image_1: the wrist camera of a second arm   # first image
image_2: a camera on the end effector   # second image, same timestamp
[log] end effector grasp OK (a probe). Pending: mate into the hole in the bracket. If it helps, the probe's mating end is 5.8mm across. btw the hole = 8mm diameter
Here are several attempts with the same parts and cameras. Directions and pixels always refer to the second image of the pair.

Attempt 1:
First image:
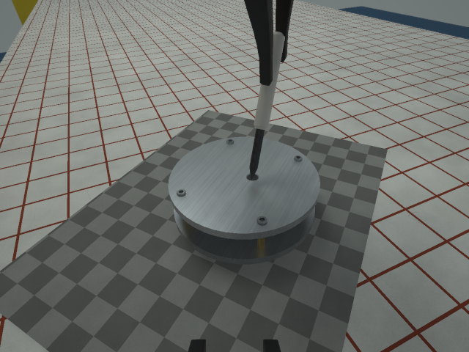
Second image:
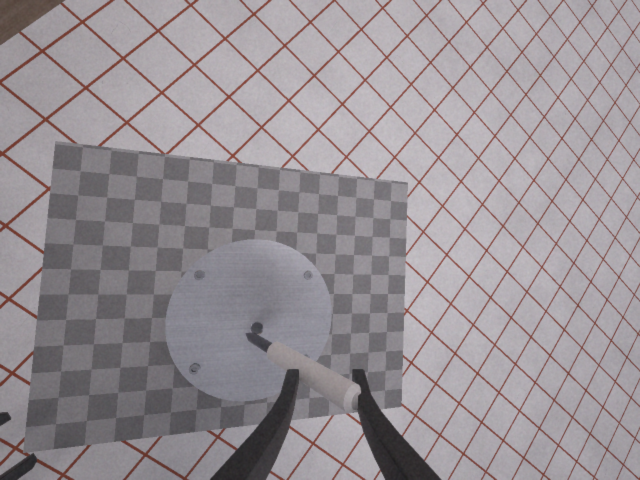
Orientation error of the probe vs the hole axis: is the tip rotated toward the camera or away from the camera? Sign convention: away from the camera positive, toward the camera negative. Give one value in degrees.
6
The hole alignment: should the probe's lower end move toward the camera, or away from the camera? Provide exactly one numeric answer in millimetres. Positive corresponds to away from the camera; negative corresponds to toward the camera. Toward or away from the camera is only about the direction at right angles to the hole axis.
-2.9
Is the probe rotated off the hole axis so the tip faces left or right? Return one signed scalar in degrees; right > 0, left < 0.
-28
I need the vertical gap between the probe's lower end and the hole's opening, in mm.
2.9 mm

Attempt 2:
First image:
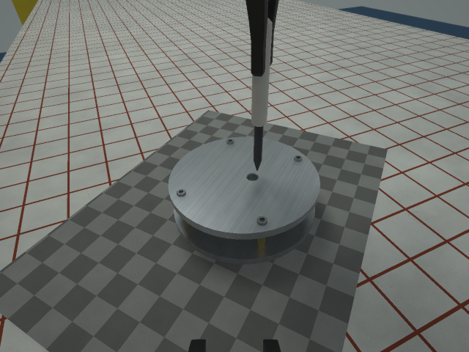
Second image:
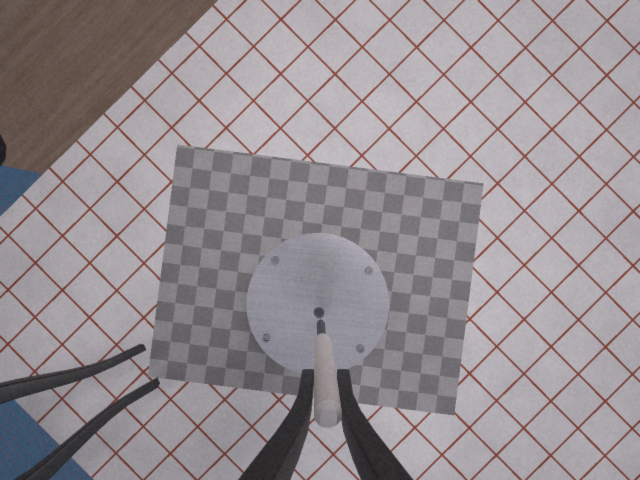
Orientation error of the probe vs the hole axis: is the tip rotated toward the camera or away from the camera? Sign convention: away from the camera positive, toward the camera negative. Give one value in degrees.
0
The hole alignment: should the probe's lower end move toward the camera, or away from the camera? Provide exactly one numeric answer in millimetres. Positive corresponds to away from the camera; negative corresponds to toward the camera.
-2.8
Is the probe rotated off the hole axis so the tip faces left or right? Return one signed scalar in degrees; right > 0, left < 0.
-3
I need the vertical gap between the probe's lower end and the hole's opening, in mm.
5.5 mm

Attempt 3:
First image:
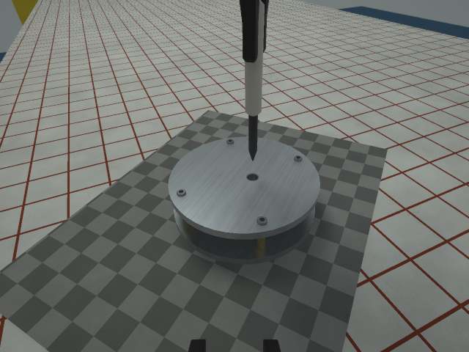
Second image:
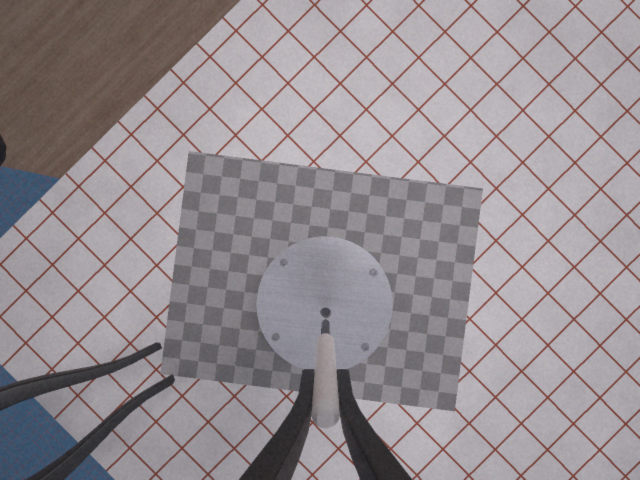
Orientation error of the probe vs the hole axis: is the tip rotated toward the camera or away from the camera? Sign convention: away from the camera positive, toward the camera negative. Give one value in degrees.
0
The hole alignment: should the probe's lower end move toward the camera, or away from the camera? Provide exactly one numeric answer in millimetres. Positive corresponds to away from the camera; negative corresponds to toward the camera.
0.0
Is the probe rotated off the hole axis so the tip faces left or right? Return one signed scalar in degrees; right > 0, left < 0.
0
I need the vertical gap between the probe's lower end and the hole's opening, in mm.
14.2 mm

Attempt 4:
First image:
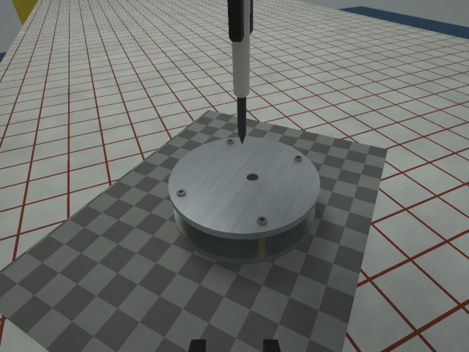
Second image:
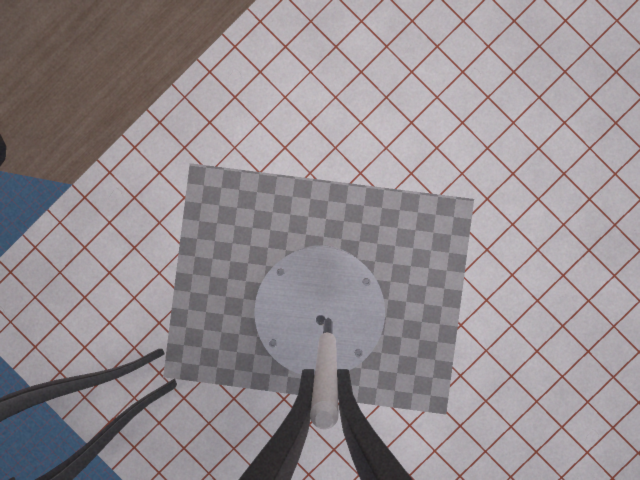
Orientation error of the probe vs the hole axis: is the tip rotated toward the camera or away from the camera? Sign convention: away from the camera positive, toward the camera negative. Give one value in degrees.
-1
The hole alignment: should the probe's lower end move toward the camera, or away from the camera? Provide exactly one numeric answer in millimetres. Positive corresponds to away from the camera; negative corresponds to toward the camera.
10.1
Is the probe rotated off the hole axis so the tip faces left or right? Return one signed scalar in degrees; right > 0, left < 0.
1
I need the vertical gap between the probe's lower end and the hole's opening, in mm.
22.3 mm

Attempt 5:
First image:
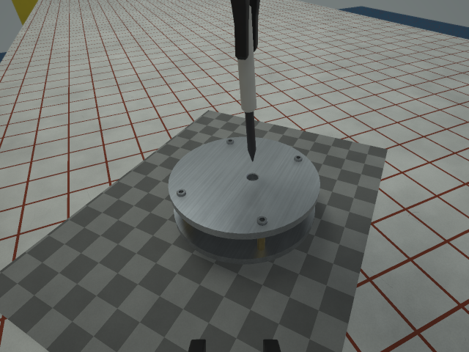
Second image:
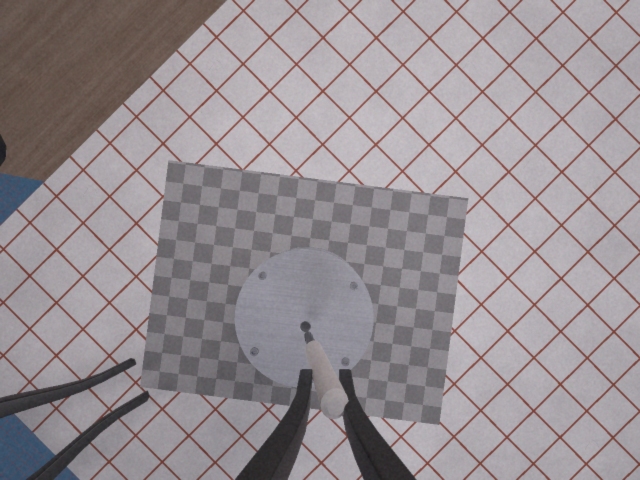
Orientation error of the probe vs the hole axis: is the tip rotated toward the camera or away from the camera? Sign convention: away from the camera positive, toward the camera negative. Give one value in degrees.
10
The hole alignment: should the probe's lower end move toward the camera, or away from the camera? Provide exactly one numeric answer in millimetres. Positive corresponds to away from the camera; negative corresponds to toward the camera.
1.1
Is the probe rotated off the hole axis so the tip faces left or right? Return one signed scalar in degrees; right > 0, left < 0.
-9
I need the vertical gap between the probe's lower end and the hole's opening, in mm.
12.0 mm
